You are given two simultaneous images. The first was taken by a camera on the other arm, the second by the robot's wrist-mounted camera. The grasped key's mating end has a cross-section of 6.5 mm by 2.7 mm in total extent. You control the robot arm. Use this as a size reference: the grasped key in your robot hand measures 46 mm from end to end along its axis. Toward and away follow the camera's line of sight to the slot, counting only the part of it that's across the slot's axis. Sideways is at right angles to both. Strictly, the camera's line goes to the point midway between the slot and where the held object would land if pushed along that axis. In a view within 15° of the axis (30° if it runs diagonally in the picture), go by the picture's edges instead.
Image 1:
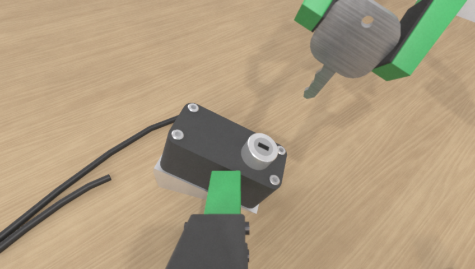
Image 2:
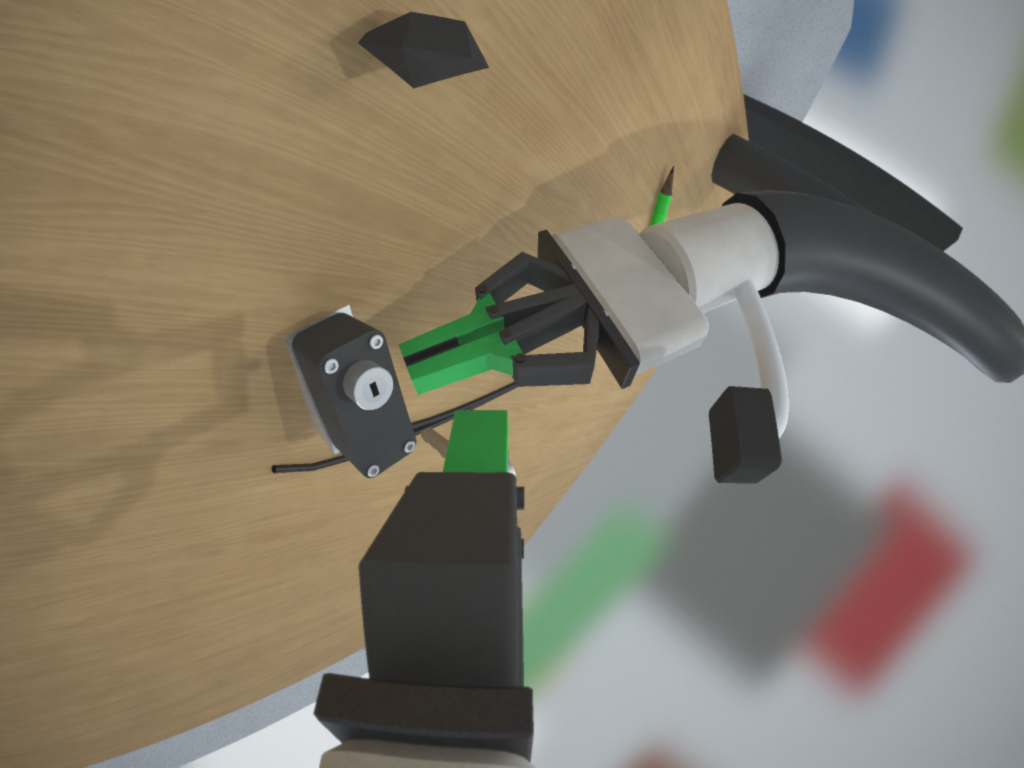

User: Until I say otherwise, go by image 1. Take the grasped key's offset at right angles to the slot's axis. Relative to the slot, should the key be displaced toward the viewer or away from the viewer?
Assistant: Toward the viewer
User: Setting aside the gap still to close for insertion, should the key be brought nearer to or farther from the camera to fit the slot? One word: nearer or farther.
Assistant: nearer
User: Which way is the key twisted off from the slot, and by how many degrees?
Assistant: Clockwise, 8°
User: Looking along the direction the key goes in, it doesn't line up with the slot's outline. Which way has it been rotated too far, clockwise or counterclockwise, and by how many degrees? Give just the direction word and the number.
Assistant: clockwise 8
